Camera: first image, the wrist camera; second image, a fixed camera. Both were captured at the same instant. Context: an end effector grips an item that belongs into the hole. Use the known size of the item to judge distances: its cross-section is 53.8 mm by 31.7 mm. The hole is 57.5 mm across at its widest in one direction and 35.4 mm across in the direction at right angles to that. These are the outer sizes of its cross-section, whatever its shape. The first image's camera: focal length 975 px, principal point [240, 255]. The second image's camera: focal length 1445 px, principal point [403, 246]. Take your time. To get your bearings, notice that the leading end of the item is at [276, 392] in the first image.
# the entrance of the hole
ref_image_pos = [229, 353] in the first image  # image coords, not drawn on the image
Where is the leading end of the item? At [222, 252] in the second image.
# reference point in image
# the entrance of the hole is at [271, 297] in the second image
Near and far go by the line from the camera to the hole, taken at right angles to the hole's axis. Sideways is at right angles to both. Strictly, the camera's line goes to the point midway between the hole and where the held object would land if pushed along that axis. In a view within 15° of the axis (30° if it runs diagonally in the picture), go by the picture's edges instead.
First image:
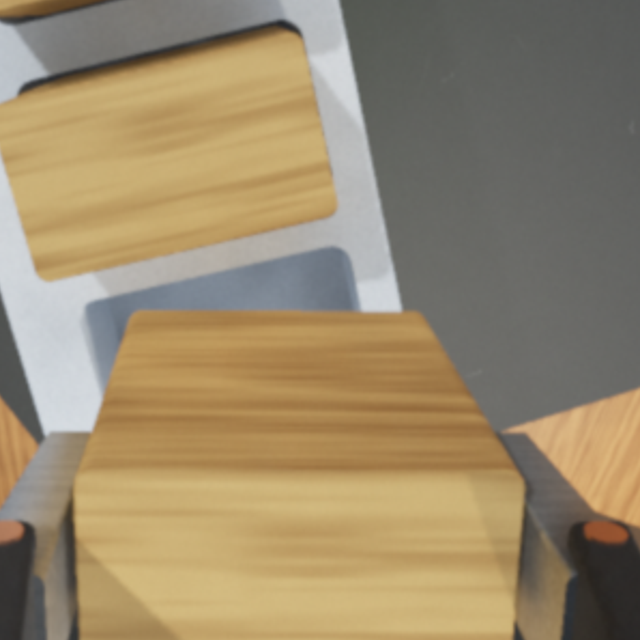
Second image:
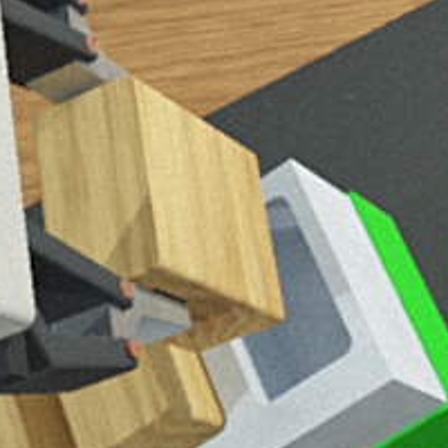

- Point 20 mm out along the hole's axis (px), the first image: [229, 389]
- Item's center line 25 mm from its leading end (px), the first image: [282, 452]
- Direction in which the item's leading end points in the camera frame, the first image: [0.00, -0.25, 0.97]
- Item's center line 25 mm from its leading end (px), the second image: [175, 228]
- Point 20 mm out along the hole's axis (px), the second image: [238, 282]
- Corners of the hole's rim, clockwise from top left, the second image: [192, 251], [283, 190], [356, 348], [259, 409]
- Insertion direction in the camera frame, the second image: [0.40, 0.26, 0.88]
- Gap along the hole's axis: 24.2 mm
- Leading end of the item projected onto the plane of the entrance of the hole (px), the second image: [263, 272]
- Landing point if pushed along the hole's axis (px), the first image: [271, 348]
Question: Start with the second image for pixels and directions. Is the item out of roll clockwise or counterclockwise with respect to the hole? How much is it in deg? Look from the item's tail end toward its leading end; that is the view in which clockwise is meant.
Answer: 13.5 degrees clockwise
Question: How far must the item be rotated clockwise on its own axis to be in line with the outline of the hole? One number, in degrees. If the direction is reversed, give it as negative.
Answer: -13.5
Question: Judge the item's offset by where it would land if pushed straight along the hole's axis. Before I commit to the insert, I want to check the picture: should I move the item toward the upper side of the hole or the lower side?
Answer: Move it toward the lower side in the picture.
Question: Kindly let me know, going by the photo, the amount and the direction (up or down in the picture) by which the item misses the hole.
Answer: Up, 5.8 mm
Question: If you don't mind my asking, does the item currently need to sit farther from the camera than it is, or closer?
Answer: closer
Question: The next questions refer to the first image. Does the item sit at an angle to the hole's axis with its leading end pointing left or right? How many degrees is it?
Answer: 0.0 degrees
